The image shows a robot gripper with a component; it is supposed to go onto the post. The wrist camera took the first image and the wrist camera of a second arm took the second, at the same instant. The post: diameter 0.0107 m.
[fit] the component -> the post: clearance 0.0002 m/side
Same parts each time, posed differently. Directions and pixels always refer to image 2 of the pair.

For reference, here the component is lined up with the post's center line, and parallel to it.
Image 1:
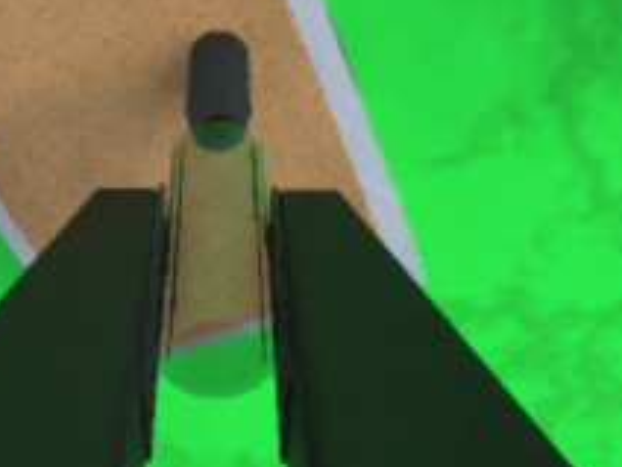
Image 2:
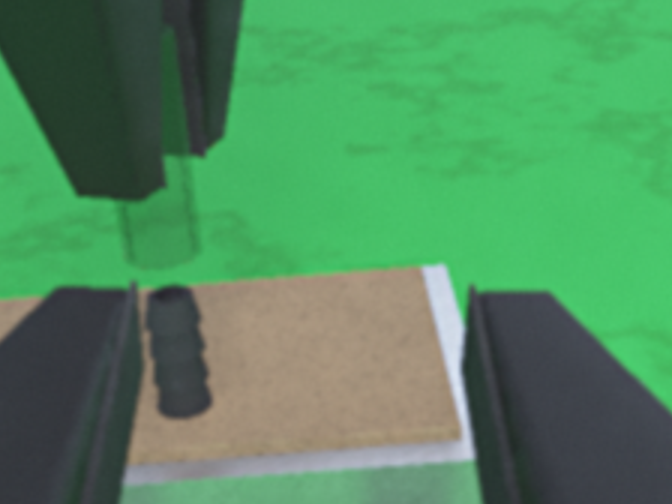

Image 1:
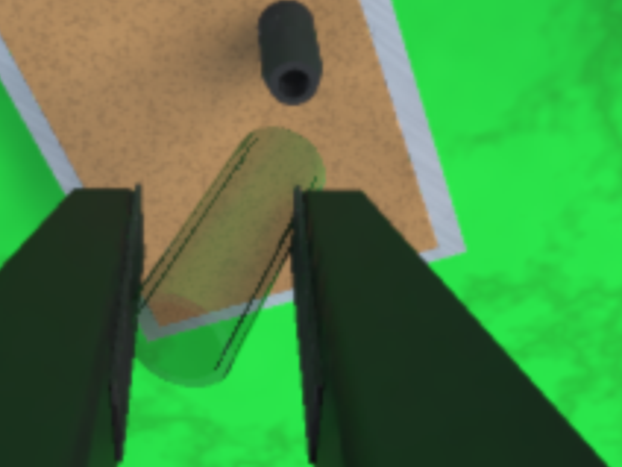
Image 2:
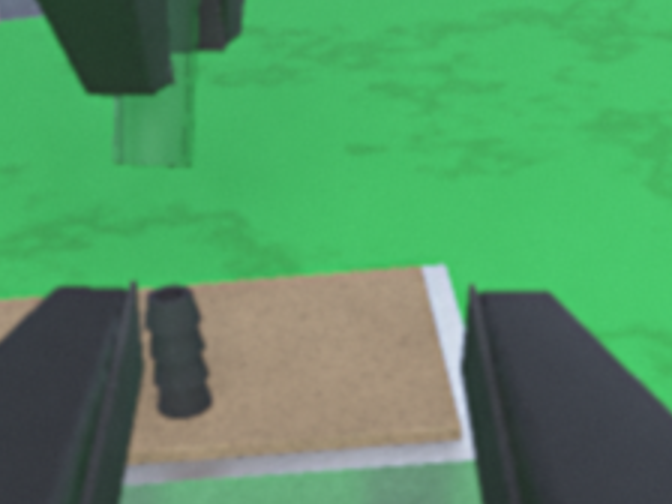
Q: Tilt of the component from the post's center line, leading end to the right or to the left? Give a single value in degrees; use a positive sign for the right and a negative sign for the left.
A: -10

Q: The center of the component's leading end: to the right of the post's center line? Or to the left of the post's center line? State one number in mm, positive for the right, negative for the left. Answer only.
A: 0.4

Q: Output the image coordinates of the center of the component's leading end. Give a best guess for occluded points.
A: (152, 165)

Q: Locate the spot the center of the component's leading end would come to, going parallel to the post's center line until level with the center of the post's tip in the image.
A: (170, 285)

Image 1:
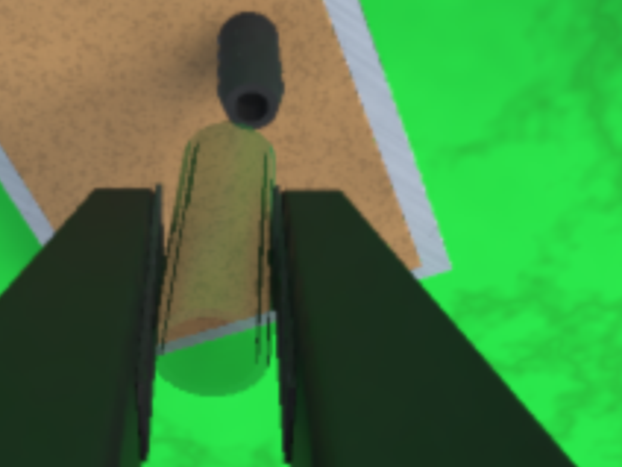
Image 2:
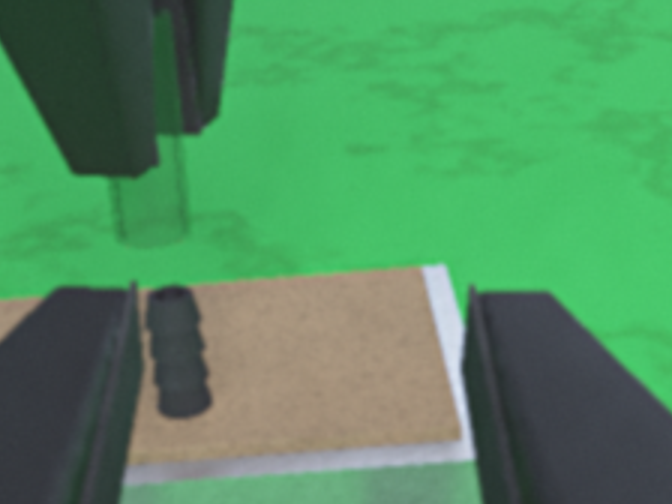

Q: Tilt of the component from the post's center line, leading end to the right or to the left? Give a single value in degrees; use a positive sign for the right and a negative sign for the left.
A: -2

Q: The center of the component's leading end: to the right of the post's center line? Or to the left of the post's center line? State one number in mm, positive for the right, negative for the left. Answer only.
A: -1.1

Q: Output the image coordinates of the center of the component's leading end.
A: (153, 235)

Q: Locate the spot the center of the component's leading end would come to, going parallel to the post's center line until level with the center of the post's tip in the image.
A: (161, 284)
